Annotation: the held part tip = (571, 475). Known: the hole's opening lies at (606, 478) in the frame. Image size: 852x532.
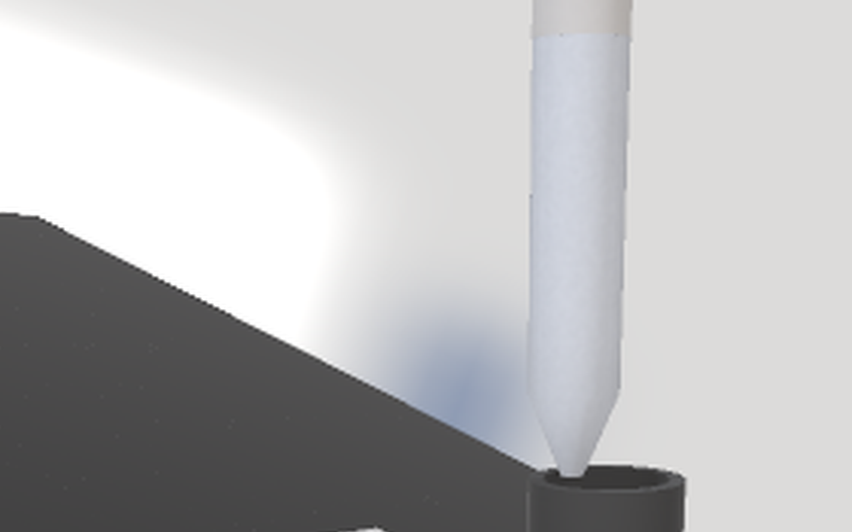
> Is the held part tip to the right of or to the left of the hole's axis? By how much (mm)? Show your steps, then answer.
Tip at (571, 475), hole at (606, 478)
Gap along the axis ≈ 0.2 mm
Pushed straight in, it lands at (571, 476)
Its miss has a component of 34.4 px left
Scale that way ≈ 10.49 px/mm
Offset = 34.4 / 10.49 = 3.3 mm
Answer: Left, 3.3 mm
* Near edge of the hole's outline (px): (606, 489)
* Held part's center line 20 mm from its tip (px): (576, 259)
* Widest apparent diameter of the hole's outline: 128 px
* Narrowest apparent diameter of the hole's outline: 23 px
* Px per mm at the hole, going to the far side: 1.9
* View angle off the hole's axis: 80°
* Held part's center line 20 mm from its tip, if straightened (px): (576, 259)
